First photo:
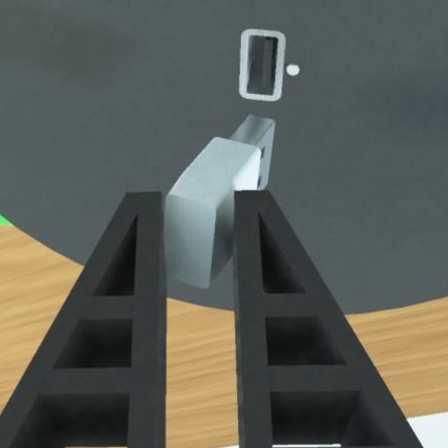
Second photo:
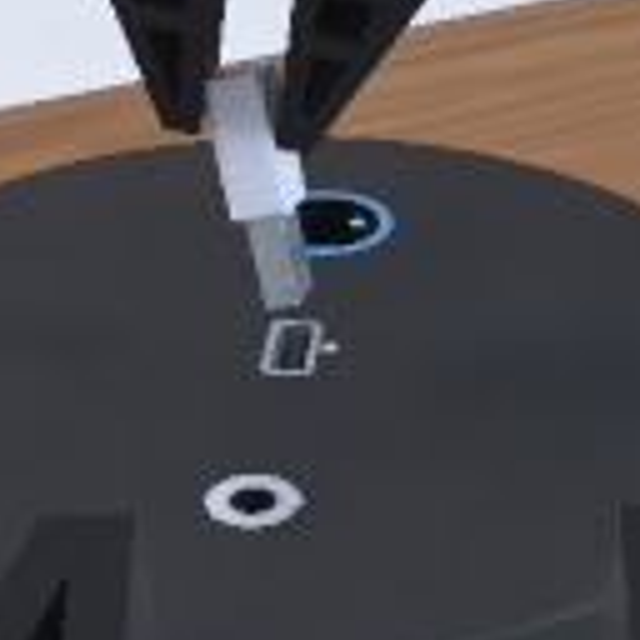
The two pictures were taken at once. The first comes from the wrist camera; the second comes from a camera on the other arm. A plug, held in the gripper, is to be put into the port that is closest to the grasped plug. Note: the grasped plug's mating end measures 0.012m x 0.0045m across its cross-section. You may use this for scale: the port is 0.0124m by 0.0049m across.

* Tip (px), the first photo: [258, 149]
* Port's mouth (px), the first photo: [261, 66]
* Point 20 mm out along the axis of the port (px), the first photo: [248, 146]
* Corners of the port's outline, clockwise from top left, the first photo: [248, 34], [278, 37], [274, 95], [246, 93]
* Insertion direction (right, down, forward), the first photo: [0.16, -0.70, 0.70]
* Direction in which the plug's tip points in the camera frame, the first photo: [0.38, -0.44, 0.81]
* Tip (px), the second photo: [290, 298]
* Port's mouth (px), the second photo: [291, 347]
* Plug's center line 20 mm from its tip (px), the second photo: [256, 149]
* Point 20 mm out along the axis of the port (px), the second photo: [288, 216]
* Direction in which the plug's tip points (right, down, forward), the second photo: [0.21, 0.94, 0.25]
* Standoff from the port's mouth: 12.0 mm
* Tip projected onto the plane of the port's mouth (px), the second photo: [292, 377]
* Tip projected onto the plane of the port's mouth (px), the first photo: [265, 102]
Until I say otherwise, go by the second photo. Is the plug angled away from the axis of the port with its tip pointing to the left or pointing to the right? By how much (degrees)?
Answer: 11° right
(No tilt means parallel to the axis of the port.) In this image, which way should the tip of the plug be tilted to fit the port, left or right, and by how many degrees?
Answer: Left, 11 degrees
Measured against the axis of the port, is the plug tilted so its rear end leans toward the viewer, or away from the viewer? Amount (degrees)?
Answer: 18° away
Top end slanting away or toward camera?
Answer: away
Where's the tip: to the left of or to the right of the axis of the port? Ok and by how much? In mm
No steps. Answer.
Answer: 0.0 mm
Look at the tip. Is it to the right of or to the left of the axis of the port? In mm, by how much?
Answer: 0.0 mm
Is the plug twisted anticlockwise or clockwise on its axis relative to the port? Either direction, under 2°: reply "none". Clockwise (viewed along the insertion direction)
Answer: none
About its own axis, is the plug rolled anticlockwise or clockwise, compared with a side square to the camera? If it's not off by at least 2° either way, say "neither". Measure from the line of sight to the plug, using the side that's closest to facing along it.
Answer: Clockwise
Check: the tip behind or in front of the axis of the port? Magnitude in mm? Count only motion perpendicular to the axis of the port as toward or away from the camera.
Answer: 8.0 mm in front
